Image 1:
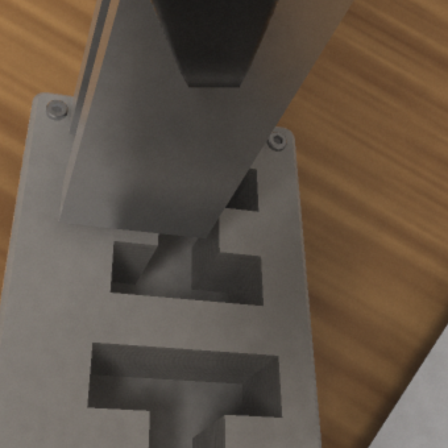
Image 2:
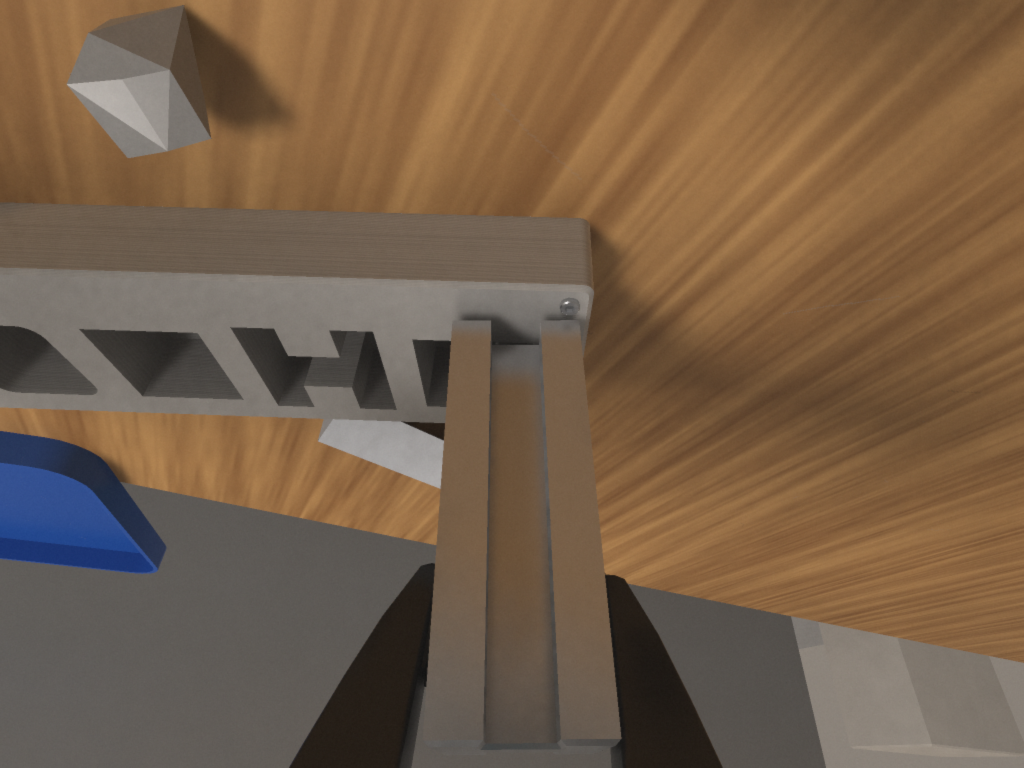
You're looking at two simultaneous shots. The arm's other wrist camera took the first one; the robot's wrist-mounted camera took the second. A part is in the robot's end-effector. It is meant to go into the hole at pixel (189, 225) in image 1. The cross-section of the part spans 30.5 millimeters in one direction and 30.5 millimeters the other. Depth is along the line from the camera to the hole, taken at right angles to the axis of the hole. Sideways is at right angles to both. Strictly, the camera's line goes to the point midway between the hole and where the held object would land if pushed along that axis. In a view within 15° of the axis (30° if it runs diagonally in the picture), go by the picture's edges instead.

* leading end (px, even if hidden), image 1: (136, 168)
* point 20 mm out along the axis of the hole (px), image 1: (215, 183)
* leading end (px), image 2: (515, 356)
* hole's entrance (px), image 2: (476, 377)
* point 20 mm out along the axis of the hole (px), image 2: (470, 438)
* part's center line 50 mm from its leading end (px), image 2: (517, 542)
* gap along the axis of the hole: 1.9 mm
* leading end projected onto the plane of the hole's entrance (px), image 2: (515, 351)
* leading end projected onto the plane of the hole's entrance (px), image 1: (134, 172)
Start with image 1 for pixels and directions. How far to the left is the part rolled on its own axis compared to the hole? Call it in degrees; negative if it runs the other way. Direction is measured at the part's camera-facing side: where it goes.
0
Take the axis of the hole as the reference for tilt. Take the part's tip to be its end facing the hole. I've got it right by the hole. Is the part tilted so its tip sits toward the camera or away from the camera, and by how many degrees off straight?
Tip toward the camera, 2°
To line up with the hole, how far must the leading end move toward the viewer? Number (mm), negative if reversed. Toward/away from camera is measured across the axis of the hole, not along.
5.2
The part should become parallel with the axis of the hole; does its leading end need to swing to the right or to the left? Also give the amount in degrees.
left, 1°
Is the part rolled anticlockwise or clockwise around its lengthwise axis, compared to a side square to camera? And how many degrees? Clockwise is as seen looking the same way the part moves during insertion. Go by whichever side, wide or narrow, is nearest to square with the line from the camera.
anticlockwise, 16°
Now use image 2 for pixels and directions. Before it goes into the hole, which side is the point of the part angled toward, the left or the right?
It's angled toward the left.
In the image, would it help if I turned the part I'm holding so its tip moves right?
Yes
